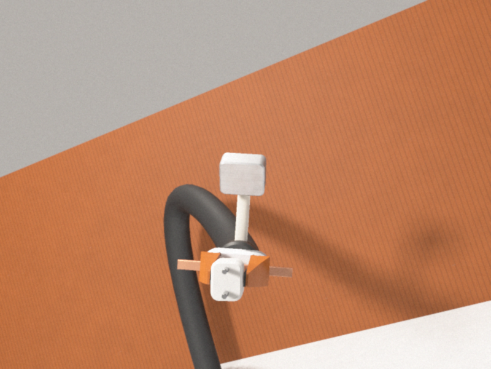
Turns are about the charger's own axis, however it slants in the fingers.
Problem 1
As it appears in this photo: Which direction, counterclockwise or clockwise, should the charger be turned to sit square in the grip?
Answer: Clockwise

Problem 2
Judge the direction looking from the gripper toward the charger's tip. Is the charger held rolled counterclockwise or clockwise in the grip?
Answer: Clockwise
